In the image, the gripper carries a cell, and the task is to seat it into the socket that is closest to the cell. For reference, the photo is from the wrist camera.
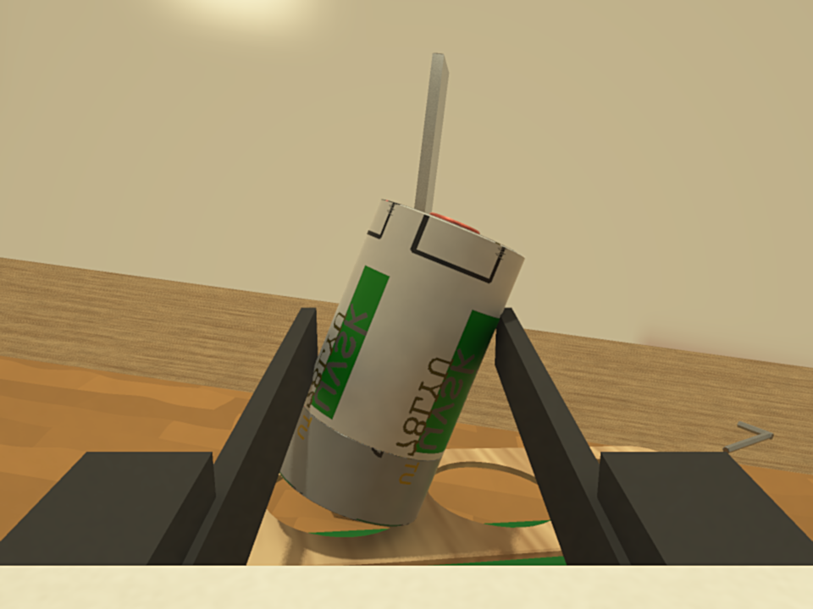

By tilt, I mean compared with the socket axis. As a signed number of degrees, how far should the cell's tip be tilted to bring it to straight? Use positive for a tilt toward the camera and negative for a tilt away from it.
-6.4°
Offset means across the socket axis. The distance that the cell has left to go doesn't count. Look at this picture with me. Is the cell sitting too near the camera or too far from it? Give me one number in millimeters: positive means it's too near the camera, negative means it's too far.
+7.9 mm
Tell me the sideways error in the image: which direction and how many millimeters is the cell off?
Right, 2.2 mm
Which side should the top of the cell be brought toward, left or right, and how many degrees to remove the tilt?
Left, 15.6°
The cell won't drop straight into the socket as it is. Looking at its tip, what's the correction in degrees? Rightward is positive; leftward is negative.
+15.6°
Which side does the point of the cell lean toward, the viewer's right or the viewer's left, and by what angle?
The viewer's left, 15.6°
